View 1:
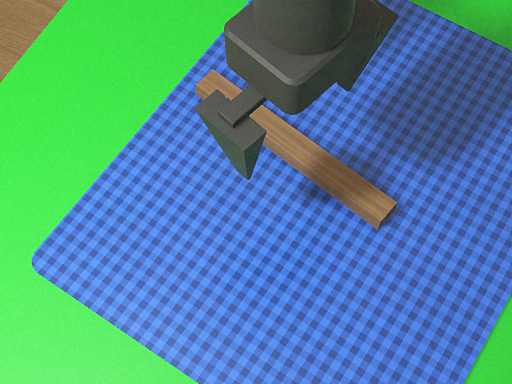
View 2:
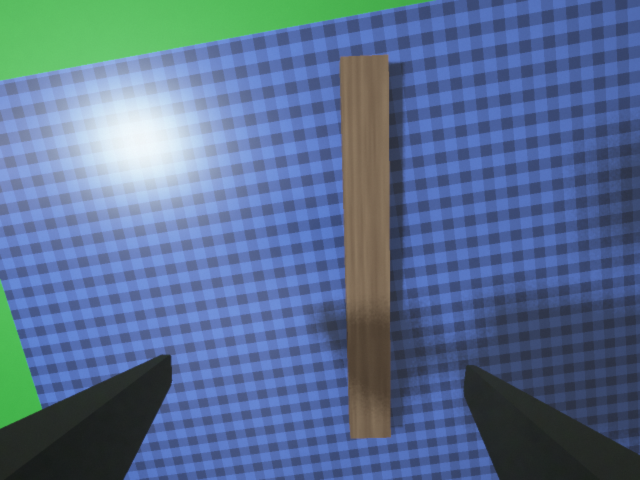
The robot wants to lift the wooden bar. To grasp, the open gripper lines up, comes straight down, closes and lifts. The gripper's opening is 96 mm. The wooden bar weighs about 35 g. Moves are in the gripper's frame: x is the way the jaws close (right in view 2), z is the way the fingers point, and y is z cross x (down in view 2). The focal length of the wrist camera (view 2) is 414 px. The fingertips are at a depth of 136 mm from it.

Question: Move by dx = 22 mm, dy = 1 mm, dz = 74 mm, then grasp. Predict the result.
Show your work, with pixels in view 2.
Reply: Open fingertips: (269, 298) and (460, 305)
Their height above the table: 8 mm
Way in: clear.
The fingers overlap it by 6 mm from their tips.
Width at the pads: 21 mm
Once gripped, the pads press on it head-on.
Weight: about 35 g
Center of mass: (366, 260), 22 mm horizontally from the middle of where it's gripped
The pads can hold that.
Answer: It's held firmly, and lifts cleanly.

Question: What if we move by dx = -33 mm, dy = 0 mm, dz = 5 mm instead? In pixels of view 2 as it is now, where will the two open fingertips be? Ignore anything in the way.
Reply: (79, 357) and (361, 367)

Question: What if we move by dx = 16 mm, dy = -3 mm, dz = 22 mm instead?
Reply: (234, 332) and (488, 341)
